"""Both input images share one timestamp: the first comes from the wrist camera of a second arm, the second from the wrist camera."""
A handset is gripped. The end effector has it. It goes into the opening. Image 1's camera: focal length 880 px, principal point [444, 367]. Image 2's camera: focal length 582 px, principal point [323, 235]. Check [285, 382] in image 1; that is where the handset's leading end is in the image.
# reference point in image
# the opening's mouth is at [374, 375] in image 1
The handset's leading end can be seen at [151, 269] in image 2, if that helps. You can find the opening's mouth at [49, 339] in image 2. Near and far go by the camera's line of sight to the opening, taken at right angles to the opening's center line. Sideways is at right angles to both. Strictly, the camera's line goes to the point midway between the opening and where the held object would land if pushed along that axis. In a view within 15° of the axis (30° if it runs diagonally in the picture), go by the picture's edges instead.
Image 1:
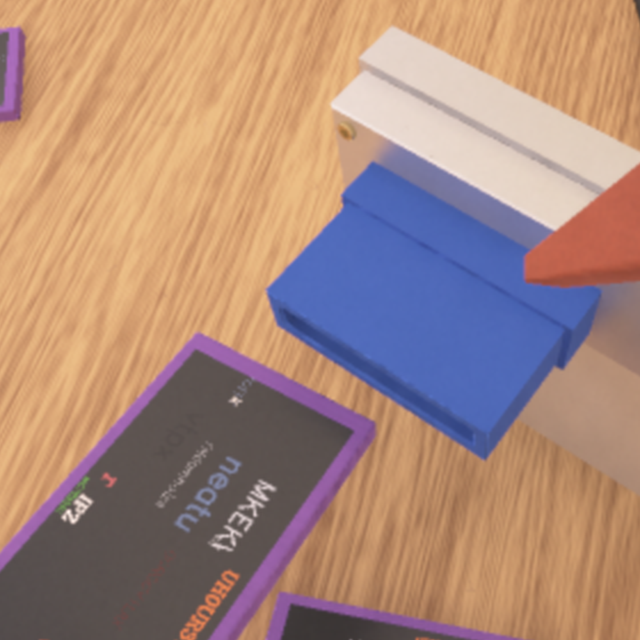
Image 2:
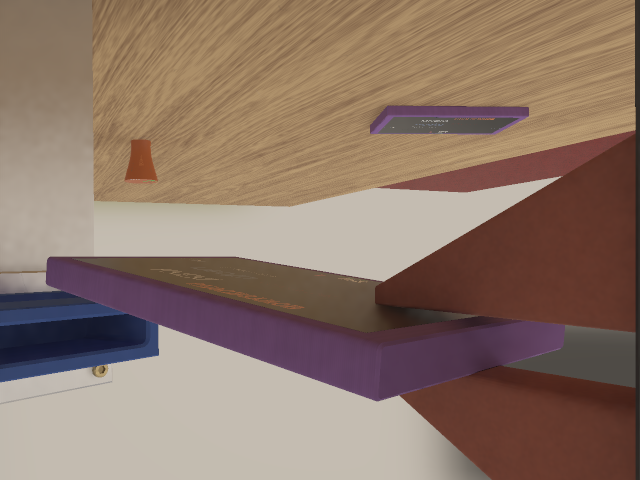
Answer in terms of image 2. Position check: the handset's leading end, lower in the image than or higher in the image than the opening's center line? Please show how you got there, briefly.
Leading end at [151, 269], opening at [49, 339]
Gap along the axis ≈ 8.8 mm
Pushed straight in, it lands at [132, 269]
Its miss has a component of 72.5 px toward the top of the picture
Scale that way ≈ 3.82 px/mm
Offset = 72.5 / 3.82 = 19.0 mm
So: higher

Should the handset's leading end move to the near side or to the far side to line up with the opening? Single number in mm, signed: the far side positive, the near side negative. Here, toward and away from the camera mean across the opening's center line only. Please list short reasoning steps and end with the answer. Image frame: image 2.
Image 2: leading end at [151, 269], opening at [49, 339]
Image 1: leading end at [285, 382], opening at [374, 375]
Let g be the gap along the axis, d the offset away from image 2's camera, and s the offset downward in image 2
s ≈ -19.0 mm
In image 2 it looks 21.5 mm out along the axis: 0.47 g + 0.88 d + 0.11 s = 21.5
In image 1 it looks 16.1 mm out along the axis: 0.95 g + 0.08 d - 0.31 s = 16.1
Solving: g = 8.9 mm, d = 22.1 mm
So: -22.1

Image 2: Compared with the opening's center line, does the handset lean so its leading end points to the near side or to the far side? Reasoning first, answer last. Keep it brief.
If it were straight, the handset would be seen about 36° from end-on
It's seen about 30° from end-on
Its tail end leans 36 - 30 = 6° to the near side, so its leading end points to the far side
So: far side

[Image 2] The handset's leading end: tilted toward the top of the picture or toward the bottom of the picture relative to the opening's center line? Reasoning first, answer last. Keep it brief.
Leading end at [151, 269]
50 mm back along its center line: [272, 296]
If it were straight, that would be at [292, 265]
The difference has a component of 33.0 px toward the bottom of the picture
At about 4.64 px/mm, that's 33.0 / 4.64 = 7.1 mm
Its tail end leans asin(7.1 / 50) = 8° that way, so its leading end points toward the top of the picture
So: up

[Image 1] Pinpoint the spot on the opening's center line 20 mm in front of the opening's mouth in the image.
[322, 438]

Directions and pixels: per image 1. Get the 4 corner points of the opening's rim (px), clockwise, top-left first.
[279, 307], [472, 431], [471, 446], [285, 325]

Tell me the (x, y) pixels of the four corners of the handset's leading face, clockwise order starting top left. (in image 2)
[48, 258], [233, 257], [232, 277], [46, 284]

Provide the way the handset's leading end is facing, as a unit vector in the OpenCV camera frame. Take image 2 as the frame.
[-0.72, -0.08, 0.69]

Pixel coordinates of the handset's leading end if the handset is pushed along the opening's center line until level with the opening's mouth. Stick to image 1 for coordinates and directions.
[307, 357]
